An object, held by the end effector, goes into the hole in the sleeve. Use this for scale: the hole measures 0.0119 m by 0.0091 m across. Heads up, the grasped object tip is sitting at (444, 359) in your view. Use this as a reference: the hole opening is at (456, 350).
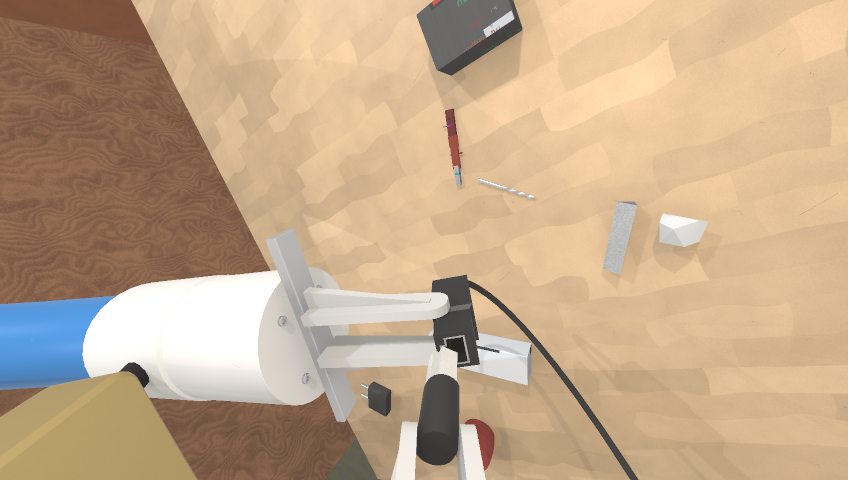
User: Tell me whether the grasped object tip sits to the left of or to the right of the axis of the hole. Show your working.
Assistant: Tip at (444, 359), hole at (456, 350)
Gap along the axis ≈ 1.5 mm
Pushed straight in, it lands at (444, 357)
Its miss has a component of 13.1 px to the left
Scale that way ≈ 2.46 px/mm
Offset = 13.1 / 2.46 = 5.3 mm
Answer: Left
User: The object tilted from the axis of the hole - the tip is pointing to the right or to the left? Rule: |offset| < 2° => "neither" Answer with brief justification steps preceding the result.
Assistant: Tip at (444, 359)
30 mm back along its center line: (438, 426)
If it were straight, that would be at (444, 426)
The difference has a component of 6.4 px to the left
At about 3.23 px/mm, that's 6.4 / 3.23 = 2.0 mm
Its tail end leans asin(2.0 / 30) = 4° that way, so its tip points to the right
Answer: Right
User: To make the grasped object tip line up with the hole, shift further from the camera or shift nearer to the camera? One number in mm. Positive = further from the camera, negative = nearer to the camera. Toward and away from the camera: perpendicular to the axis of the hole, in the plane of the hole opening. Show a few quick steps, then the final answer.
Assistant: Tip at (444, 359), hole at (456, 350)
Gap along the axis ≈ 1.5 mm
Pushed straight in, it lands at (444, 357)
Its miss has a component of 6.4 px further from the camera
Scale that way ≈ 2.05 px/mm
Offset = 6.4 / 2.05 = 3.1 mm
Answer: -3.1
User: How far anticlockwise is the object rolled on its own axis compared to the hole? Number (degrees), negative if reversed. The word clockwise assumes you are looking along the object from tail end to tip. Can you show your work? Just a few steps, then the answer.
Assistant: Across its tip, its midline runs from (434, 355) to (454, 363)
Matched to the hole, that would run from (433, 360) to (454, 358)
So it's rolled about 35° clockwise
Answer: -35
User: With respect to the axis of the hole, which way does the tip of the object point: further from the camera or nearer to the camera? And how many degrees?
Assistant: 0°
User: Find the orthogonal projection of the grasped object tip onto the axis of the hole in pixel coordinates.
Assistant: (457, 352)
